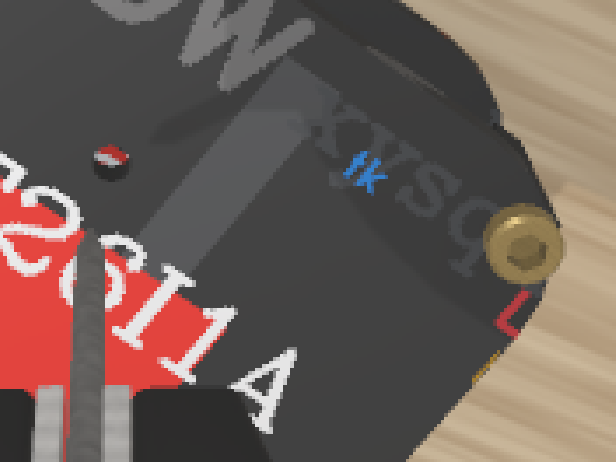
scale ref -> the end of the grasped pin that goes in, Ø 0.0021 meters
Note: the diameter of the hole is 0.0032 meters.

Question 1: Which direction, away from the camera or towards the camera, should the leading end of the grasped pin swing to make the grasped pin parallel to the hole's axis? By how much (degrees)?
5 deg towards
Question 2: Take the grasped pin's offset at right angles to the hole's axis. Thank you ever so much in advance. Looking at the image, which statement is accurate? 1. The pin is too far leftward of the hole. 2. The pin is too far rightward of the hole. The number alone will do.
1
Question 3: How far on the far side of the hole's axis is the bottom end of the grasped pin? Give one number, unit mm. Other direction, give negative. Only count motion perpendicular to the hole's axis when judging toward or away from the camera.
-0.1
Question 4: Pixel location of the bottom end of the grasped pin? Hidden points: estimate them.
(91, 229)
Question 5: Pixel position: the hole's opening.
(111, 163)
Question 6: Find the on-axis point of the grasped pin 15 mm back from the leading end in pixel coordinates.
(87, 352)
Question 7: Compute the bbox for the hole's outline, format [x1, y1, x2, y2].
[92, 145, 131, 181]
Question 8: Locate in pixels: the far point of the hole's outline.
(111, 181)
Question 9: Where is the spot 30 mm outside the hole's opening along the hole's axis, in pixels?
(106, 443)
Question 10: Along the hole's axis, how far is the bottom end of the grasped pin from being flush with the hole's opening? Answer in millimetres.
8.8 mm
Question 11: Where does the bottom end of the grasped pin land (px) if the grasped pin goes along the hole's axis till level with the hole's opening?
(94, 162)
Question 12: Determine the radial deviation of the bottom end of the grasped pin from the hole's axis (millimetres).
1.4
